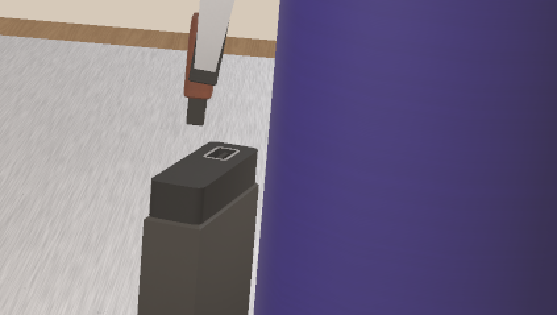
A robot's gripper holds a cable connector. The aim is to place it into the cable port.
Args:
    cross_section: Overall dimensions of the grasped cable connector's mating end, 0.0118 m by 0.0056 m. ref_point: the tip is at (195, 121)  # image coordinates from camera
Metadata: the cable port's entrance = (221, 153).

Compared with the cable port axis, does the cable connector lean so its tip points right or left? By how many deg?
left, 1 degree

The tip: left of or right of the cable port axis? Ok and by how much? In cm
left, 0.9 cm

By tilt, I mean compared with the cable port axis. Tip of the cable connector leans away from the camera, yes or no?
No

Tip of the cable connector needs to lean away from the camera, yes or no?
Yes

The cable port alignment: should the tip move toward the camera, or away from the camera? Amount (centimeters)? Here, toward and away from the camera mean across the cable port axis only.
toward, 1.2 cm

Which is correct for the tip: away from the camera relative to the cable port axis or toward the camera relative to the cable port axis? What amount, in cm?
away, 1.2 cm

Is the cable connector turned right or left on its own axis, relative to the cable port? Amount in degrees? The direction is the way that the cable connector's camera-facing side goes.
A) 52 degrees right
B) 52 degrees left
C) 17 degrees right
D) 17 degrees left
C

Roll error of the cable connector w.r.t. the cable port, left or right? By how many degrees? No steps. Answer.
right, 17 degrees

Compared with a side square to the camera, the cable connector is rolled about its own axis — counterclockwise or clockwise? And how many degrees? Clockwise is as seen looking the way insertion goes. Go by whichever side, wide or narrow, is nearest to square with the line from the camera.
clockwise, 2 degrees
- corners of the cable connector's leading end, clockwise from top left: (188, 117), (205, 119), (203, 126), (185, 124)
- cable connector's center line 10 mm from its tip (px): (198, 90)
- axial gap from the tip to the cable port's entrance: 0.7 cm
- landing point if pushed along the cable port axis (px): (194, 141)
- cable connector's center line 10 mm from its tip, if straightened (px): (198, 91)
